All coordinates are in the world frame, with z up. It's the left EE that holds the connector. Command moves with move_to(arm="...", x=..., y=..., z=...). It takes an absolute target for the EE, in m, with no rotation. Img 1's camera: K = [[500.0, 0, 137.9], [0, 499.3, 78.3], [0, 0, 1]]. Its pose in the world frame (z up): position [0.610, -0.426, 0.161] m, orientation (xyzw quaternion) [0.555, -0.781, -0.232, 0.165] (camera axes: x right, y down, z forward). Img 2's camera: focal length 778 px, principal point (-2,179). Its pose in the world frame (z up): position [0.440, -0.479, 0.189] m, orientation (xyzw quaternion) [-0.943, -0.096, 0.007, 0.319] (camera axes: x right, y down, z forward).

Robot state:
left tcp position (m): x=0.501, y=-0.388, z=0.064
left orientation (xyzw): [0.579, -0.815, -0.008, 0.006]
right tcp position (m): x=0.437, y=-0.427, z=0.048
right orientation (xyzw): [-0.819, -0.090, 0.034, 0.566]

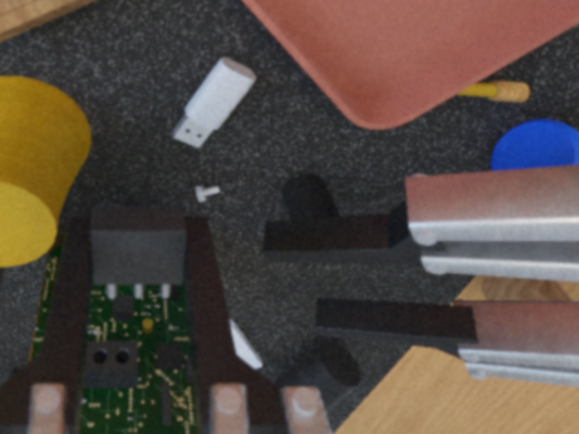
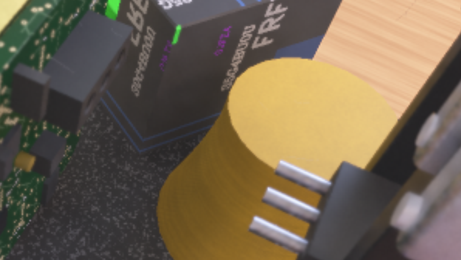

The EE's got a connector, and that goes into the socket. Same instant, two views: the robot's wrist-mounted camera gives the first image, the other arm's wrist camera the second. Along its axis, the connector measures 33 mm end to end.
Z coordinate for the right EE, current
0.048
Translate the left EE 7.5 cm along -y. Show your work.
Now at x=0.501, y=-0.388, z=0.064
Move by x=0.000, y=-0.075, z=0.000
x: 0.501 + 0.000 = 0.501
y: -0.388 - 0.075 = -0.463
z: 0.064 + 0.000 = 0.064
=> move_to(arm="left", x=0.501, y=-0.463, z=0.064)
